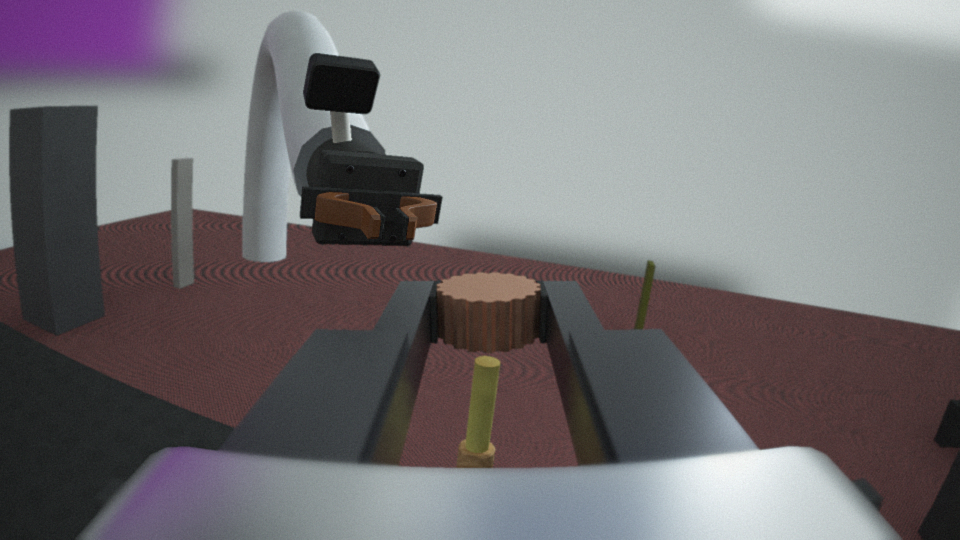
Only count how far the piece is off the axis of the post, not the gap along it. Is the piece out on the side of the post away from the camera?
Yes

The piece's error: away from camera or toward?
Away from the camera.

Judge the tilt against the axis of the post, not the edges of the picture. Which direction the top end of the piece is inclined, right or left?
It is inclined to the left.

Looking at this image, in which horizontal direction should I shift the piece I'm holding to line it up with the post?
To the right.

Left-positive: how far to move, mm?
-1 mm

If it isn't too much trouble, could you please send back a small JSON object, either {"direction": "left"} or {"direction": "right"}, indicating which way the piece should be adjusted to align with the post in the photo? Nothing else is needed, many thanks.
{"direction": "right"}
